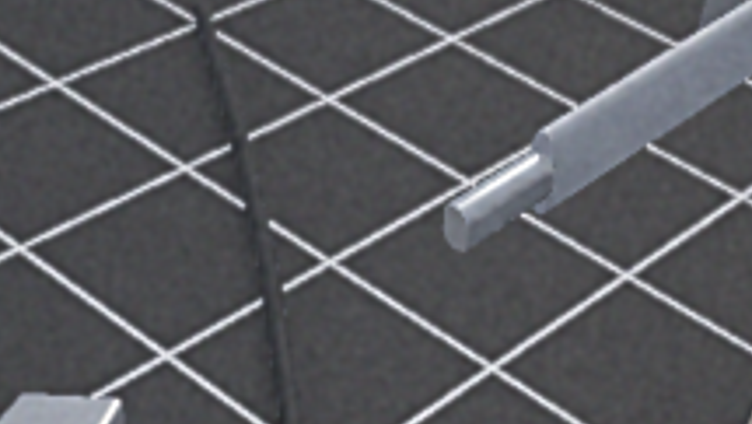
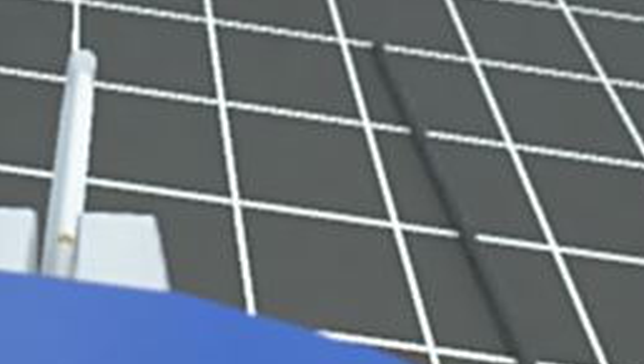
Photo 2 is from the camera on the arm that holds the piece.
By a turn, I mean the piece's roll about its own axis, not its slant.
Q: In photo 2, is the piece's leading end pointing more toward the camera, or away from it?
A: Away

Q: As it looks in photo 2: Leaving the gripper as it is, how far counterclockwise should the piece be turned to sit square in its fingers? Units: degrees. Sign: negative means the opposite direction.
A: 8

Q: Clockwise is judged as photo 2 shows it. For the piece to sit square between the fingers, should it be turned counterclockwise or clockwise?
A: Counterclockwise
